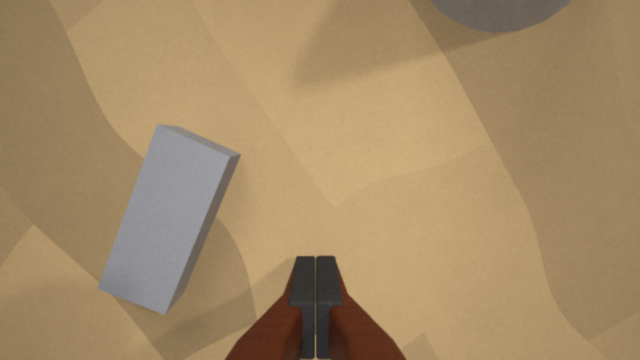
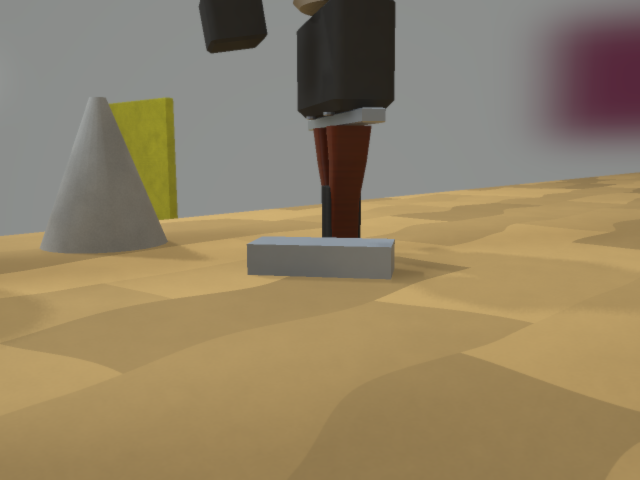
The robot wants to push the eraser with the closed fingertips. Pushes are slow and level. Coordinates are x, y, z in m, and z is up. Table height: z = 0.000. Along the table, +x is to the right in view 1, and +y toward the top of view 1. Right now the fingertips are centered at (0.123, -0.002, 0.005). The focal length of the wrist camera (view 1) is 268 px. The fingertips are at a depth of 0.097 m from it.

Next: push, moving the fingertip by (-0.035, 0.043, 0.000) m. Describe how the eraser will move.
It slides, and turns counterclockwise by about 25° (seen from above).

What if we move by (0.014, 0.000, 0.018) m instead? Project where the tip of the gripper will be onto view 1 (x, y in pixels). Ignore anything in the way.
(363, 306)

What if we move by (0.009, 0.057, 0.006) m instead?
(342, 113)

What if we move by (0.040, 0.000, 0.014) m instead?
(443, 299)
